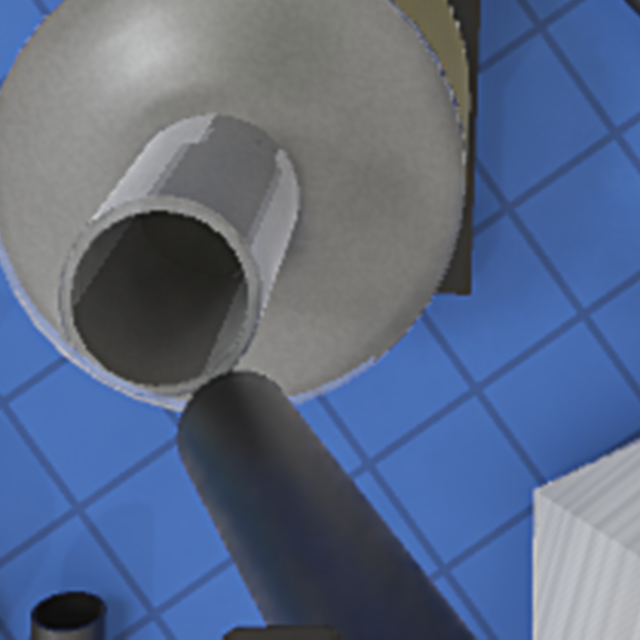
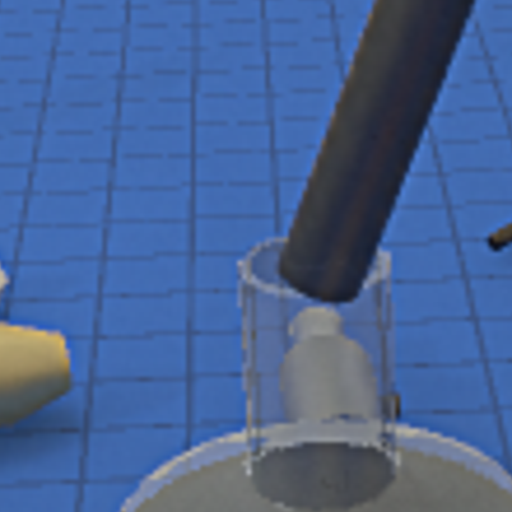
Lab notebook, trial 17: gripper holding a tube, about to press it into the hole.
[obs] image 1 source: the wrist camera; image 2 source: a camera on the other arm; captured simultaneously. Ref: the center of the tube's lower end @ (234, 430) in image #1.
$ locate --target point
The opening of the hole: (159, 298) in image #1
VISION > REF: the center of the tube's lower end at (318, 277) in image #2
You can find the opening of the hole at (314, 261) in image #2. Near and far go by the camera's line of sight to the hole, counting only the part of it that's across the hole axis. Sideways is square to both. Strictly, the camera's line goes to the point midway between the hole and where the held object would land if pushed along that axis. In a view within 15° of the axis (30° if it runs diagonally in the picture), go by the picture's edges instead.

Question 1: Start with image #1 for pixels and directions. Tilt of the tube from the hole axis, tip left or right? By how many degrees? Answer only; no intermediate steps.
left, 16°
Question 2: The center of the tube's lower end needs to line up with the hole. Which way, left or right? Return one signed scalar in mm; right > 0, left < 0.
-11.4
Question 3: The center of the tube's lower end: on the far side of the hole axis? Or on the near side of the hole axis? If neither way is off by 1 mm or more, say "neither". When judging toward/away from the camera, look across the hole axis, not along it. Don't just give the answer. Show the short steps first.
Image #1: tip at (234, 430), hole at (159, 298)
Image #2: tip at (318, 277), hole at (314, 261)
Let g be the gap along the axis, d the offset away from image #1's camera, and s the offset to the right in image #1
s ≈ 11.4 mm
In image #1 it looks 7.0 mm out along the axis: 0.39 g + 0.92 d - 0.08 s = 7.0
In image #2 it looks -1.9 mm out along the axis: 0.91 g - 0.23 d - 0.35 s = -1.9
Solving: g = 4.0 mm, d = 6.9 mm
So: far side
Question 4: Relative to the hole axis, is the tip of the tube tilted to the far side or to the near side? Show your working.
Tip at (234, 430)
30 mm back along its center line: (315, 554)
If it were straight, that would be at (173, 610)
The difference has a component of 90.7 px to the near side
At about 13.21 px/mm, that's 90.7 / 13.21 = 6.9 mm
Its back end leans asin(6.9 / 30) = 13° that way, so its tip points to the far side
So: far side
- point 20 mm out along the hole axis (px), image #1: (111, 386)
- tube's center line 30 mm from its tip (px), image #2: (400, 65)
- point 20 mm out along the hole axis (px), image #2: (308, 115)
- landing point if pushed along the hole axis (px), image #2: (319, 307)
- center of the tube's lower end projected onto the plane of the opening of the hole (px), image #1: (241, 411)
